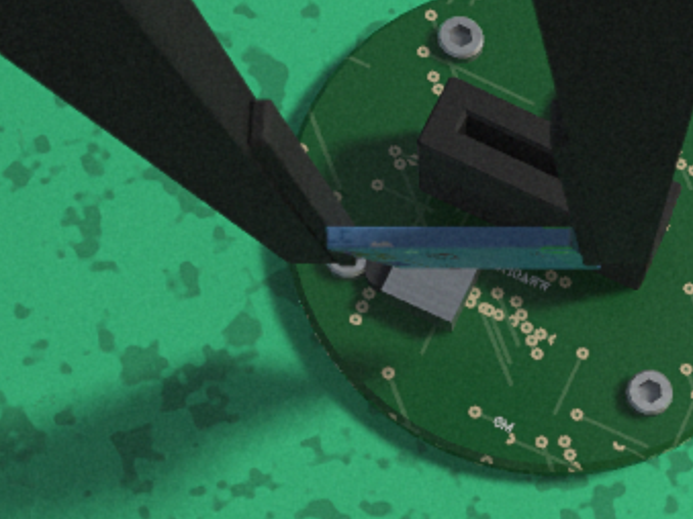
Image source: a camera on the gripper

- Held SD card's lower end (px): [500, 259]
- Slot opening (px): [551, 163]
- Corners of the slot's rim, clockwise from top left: [466, 113], [643, 196], [635, 213], [458, 129]
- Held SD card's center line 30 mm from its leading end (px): [452, 239]
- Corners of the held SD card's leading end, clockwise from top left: [400, 251], [600, 251], [600, 268], [400, 268]
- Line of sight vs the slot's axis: 26°
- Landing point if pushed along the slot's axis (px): [498, 279]
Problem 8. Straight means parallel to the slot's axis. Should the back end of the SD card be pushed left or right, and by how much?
Right, 9°
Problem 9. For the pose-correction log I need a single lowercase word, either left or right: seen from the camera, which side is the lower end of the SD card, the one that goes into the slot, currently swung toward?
right
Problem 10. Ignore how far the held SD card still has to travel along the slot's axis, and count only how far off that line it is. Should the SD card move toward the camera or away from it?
away
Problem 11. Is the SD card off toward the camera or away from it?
toward
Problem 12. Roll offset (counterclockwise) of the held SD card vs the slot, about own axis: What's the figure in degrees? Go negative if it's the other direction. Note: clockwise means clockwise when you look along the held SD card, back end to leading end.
+24
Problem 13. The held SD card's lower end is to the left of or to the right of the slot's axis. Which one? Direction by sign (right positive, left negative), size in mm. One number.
-4.7
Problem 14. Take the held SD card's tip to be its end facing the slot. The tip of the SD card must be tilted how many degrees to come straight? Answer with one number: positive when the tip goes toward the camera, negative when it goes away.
+19°
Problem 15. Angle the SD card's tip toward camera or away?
toward
